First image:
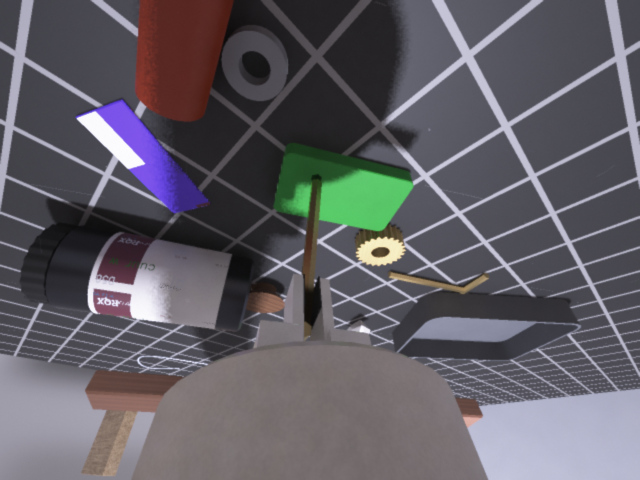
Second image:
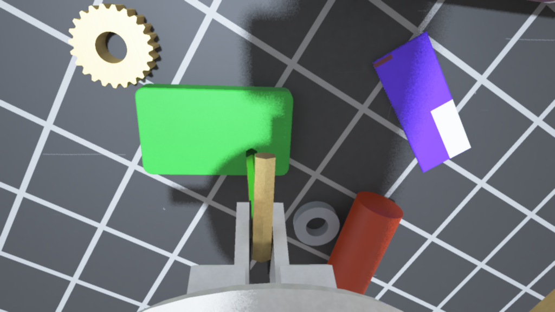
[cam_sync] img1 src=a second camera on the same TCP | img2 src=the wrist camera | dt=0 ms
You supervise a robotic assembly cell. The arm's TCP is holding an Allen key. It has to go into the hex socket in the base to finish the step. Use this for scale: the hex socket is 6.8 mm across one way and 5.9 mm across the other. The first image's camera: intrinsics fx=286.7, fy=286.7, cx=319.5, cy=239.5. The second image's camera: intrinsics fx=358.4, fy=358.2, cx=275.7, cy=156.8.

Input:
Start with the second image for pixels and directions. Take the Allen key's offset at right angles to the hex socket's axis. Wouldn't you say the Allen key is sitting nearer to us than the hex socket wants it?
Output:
No
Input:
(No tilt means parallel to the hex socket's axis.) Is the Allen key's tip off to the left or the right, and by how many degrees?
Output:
The left, 1.7°
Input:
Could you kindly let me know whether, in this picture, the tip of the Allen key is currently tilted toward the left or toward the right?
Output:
The tip is tilted toward the left.
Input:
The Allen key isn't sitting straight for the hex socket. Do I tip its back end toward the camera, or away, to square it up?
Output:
Away
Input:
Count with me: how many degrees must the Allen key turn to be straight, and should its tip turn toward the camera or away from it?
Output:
5.5 degrees, toward the camera.
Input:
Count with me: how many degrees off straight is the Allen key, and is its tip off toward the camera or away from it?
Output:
5.5 degrees, away from the camera.
